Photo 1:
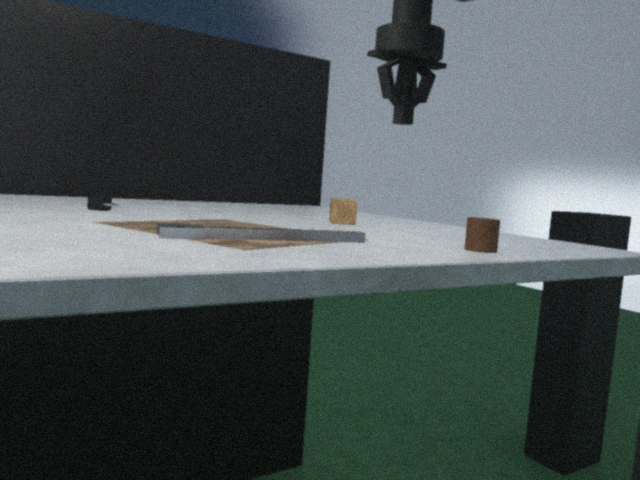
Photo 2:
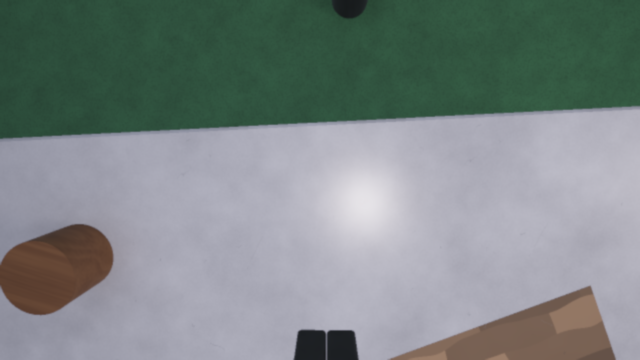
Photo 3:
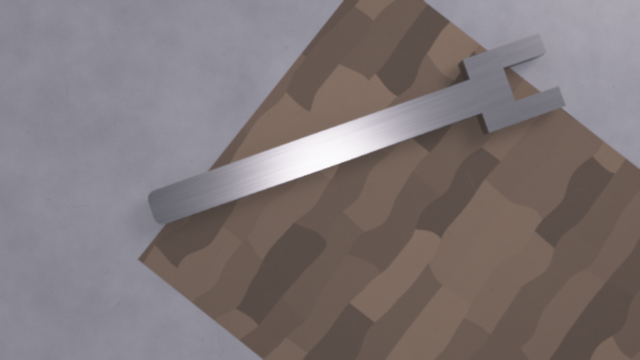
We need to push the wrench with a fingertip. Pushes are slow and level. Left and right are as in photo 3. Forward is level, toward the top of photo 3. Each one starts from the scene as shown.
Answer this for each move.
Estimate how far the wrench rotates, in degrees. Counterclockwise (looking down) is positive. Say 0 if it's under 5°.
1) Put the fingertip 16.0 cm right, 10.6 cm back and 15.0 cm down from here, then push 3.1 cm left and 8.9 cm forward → -31
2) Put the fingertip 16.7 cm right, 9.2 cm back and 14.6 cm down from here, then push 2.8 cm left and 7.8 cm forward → -28
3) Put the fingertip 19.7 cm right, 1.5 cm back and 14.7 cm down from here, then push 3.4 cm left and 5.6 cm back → 0
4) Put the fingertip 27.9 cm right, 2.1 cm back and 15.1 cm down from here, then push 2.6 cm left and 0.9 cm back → 0
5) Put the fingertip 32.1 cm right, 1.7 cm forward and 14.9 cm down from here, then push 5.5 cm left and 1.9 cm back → 0
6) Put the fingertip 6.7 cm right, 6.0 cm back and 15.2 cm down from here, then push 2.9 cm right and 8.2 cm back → 25
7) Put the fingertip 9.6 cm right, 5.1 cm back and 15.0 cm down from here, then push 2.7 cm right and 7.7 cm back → 27
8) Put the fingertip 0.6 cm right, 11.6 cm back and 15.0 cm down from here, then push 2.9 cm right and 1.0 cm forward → 0
